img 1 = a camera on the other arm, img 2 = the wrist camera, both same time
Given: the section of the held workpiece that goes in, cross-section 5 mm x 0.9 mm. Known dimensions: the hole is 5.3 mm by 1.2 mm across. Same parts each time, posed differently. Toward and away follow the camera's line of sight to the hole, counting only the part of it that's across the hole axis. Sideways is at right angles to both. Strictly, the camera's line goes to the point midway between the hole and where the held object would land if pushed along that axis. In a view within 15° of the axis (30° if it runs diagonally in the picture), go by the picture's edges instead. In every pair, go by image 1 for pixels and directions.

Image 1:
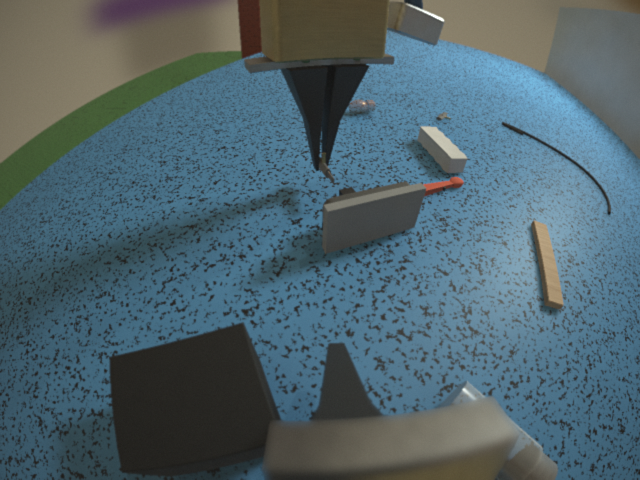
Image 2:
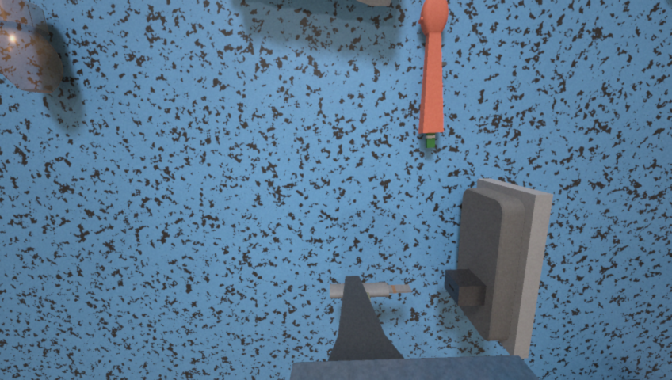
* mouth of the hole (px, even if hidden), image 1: (344, 196)
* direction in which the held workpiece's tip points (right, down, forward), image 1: [0.36, 0.67, -0.64]
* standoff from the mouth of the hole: 19 mm

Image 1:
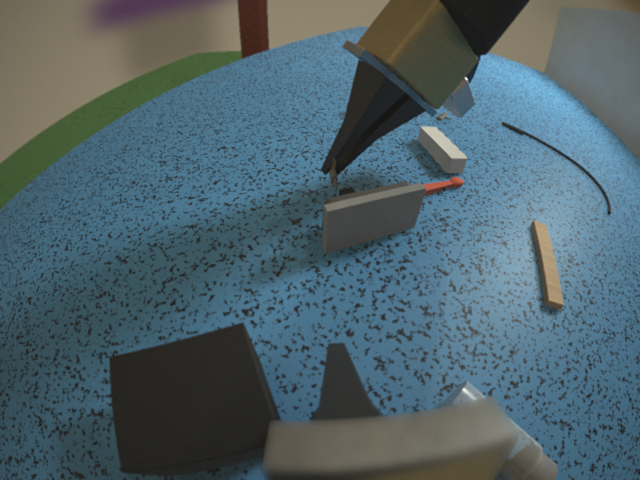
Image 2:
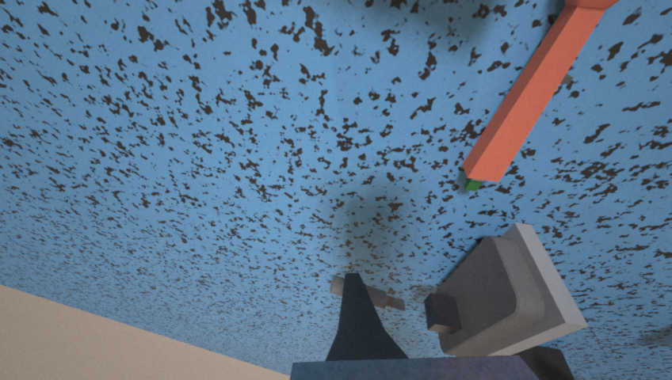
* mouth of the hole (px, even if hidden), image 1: (344, 196)
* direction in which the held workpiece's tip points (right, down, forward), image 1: [0.09, 0.71, -0.70]
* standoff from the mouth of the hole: 11 mm

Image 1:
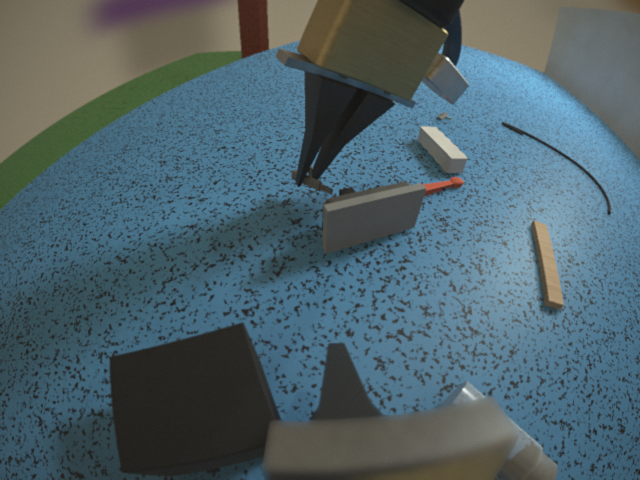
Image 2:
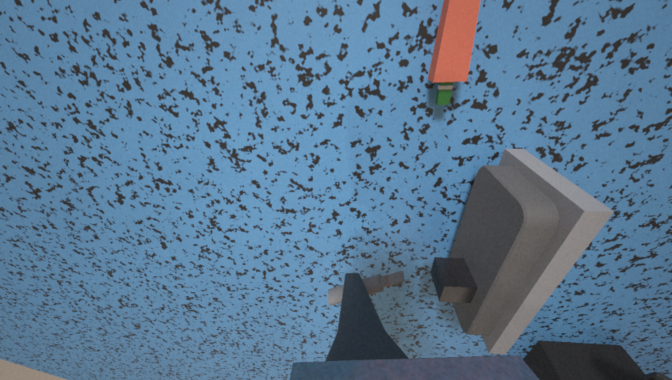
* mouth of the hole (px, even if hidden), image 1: (344, 196)
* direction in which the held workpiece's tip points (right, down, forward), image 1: [0.79, 0.44, -0.43]
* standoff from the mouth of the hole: 12 mm

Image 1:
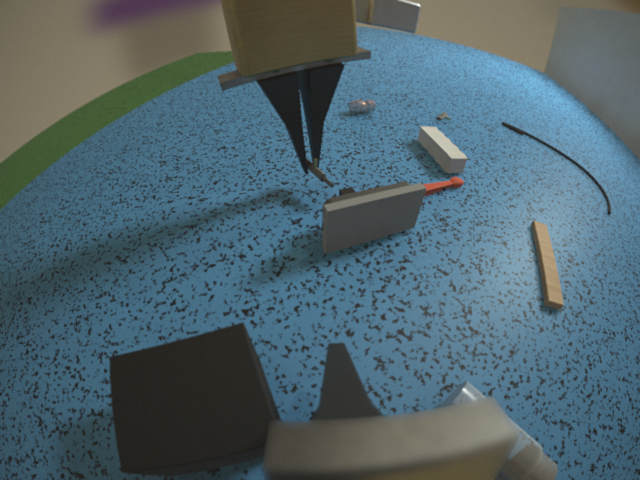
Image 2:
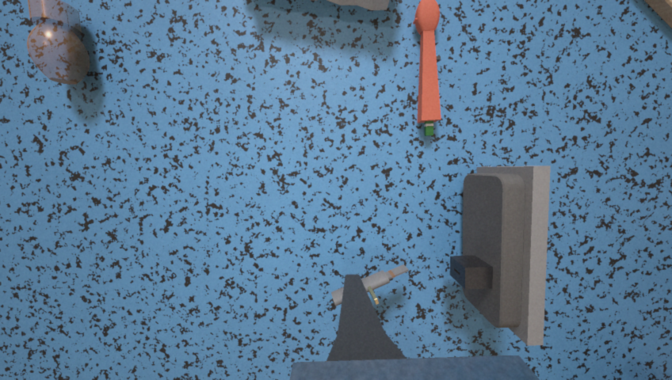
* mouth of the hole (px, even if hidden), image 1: (344, 196)
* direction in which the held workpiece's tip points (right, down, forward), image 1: [0.62, 0.66, -0.42]
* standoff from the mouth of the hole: 21 mm

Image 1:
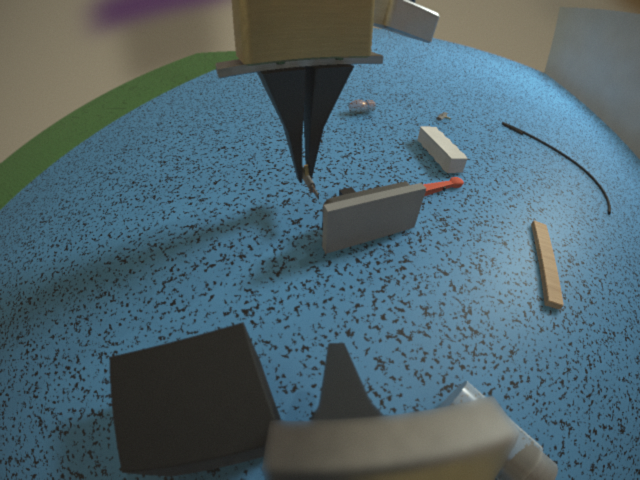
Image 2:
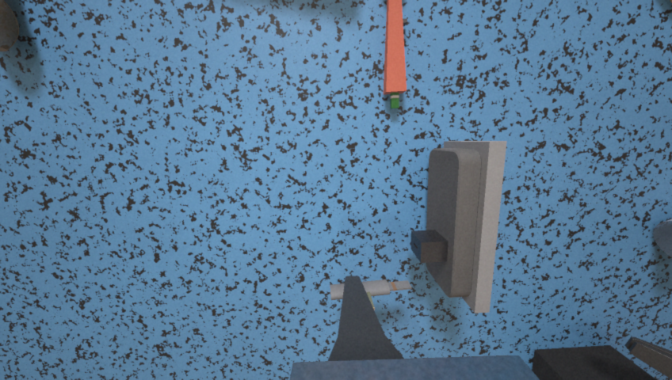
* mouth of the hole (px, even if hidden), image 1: (344, 196)
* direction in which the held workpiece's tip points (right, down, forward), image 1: [0.38, 0.70, -0.60]
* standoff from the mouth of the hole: 3 mm
